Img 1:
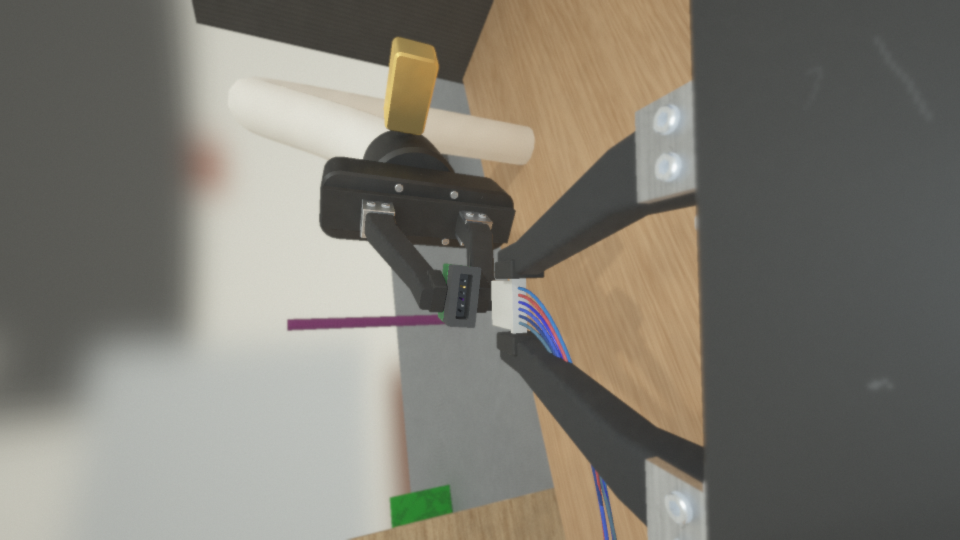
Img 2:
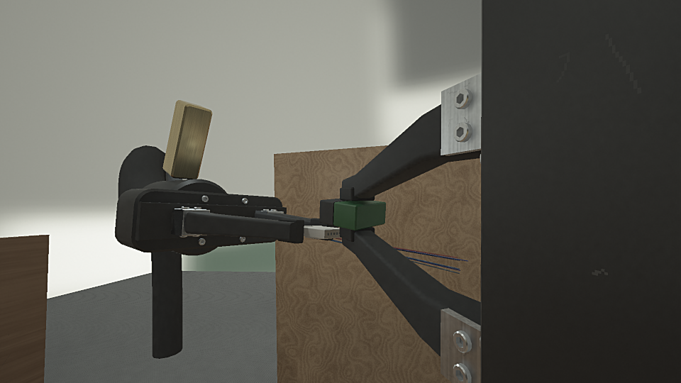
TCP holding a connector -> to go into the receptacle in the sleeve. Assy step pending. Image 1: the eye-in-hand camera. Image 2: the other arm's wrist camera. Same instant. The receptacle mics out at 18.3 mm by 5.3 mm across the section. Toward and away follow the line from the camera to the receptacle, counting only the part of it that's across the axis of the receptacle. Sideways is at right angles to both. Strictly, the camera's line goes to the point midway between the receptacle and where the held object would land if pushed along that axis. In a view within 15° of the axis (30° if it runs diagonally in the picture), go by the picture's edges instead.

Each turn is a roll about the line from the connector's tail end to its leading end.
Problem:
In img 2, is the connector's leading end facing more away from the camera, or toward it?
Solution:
toward
